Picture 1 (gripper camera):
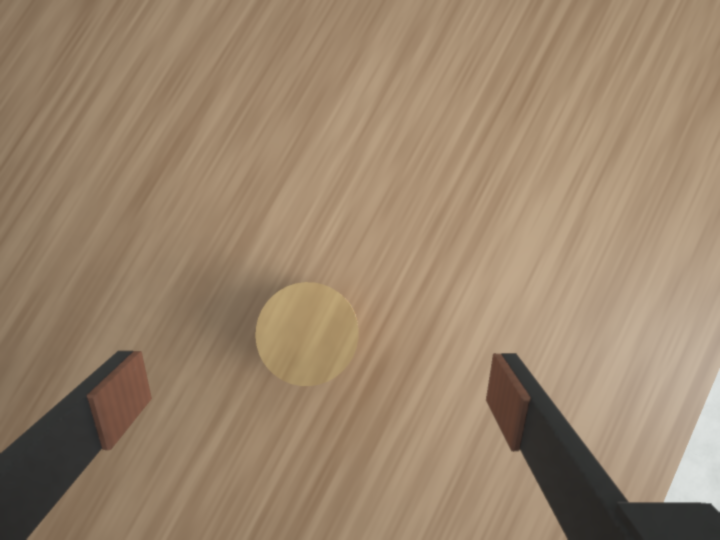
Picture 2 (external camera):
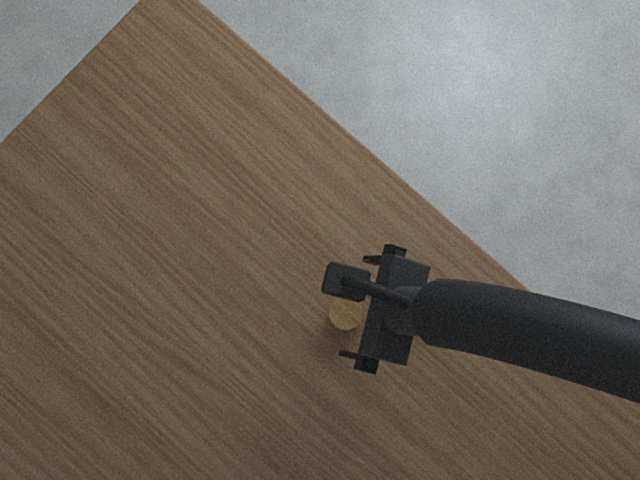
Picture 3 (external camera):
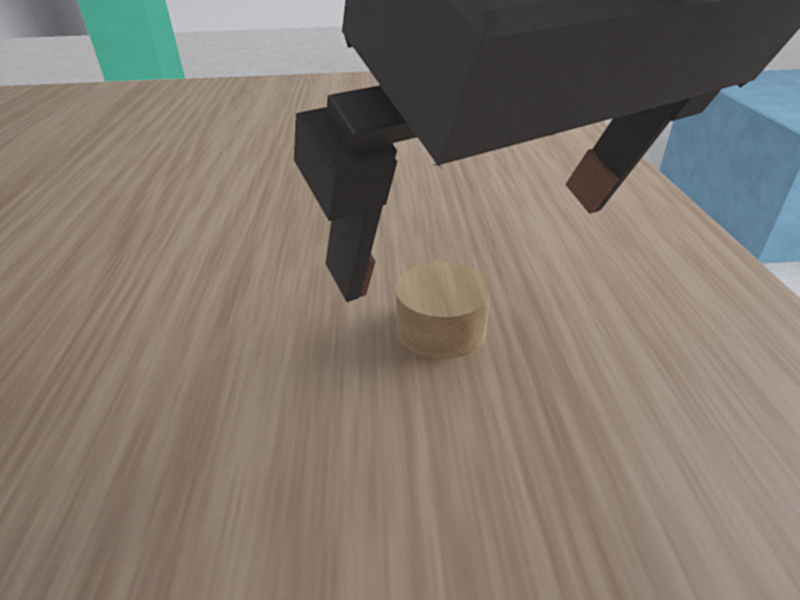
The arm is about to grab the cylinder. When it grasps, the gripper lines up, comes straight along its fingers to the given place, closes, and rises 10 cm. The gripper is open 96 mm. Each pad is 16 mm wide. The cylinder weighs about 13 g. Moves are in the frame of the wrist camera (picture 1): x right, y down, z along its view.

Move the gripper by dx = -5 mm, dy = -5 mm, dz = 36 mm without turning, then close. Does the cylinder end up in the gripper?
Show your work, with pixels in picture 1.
Open fingertips: (189, 334) and (441, 336)
Their height above the table: 11 mm
Way in: clear.
The fingers overlap it by 14 mm from their tips.
Width at the pads: 36 mm
Once gripped, the pads press on it head-on.
Weight: about 13 g
Center of mass: (310, 331)
The pads can hold that.
Answer: Yes.

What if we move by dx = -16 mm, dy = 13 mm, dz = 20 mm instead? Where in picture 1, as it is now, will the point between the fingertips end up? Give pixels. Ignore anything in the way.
(278, 396)

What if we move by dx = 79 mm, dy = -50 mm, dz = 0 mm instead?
(598, 196)

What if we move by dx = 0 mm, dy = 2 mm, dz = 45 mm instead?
(331, 348)
